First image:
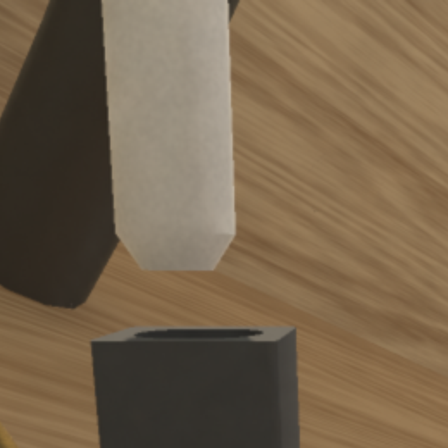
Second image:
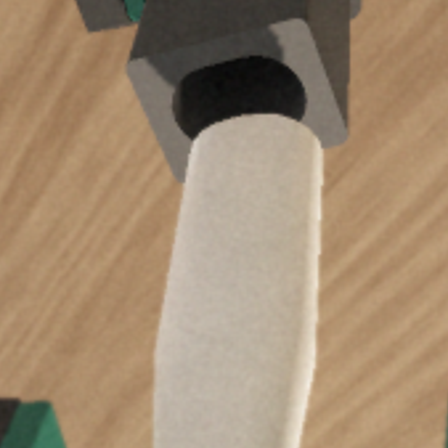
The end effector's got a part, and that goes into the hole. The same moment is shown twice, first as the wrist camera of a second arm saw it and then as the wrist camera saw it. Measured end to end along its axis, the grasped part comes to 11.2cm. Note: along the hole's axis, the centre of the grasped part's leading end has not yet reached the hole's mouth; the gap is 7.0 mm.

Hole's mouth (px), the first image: (199, 333)
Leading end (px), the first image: (177, 270)
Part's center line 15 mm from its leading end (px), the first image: (171, 130)
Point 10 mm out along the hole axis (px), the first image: (194, 243)
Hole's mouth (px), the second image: (239, 103)
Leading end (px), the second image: (259, 137)
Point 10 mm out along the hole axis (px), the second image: (232, 149)
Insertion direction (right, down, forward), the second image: [-0.13, -0.56, 0.82]
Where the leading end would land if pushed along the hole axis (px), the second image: (263, 105)
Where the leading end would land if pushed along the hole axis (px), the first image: (181, 332)
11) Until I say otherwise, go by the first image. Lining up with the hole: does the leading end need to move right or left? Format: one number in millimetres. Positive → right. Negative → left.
2.0
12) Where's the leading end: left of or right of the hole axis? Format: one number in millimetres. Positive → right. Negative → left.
-2.0
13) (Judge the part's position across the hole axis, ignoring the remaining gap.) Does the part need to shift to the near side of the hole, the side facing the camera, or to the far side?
near
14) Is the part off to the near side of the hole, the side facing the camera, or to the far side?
far
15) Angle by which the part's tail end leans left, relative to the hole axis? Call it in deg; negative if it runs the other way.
-1
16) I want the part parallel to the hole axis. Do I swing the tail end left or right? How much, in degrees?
1° left
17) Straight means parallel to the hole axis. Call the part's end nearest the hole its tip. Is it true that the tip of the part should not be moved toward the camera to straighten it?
Yes
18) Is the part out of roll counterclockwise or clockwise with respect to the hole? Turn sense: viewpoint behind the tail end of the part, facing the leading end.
Clockwise
